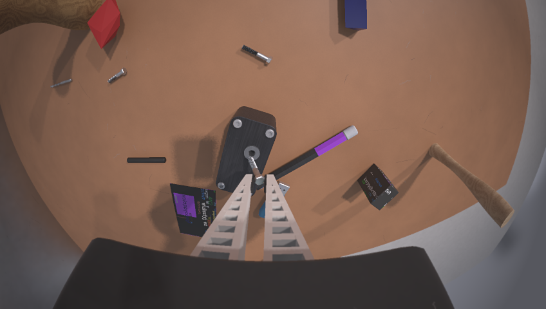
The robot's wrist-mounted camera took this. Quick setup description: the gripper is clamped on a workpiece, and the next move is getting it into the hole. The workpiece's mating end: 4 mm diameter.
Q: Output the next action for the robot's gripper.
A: Swing the workpiece's tail end 19.4° left and 2.1° towards the camera, pivoting on its tip. Move the workpiece 0.8 mm away from the camera. Then guide it straight in.
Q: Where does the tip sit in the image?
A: (250, 159)
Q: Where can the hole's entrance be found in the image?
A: (251, 153)
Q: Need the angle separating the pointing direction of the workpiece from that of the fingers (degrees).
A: 19.5°
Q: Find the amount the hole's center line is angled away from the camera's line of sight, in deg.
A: 27.9°
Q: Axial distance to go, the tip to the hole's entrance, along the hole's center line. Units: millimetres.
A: 10.2 mm
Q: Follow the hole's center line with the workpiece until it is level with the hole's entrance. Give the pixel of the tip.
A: (251, 152)
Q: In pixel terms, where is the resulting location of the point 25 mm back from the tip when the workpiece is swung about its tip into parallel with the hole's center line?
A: (246, 179)
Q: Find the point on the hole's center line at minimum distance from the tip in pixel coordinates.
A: (250, 159)
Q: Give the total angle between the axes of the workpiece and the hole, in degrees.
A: 19.5°
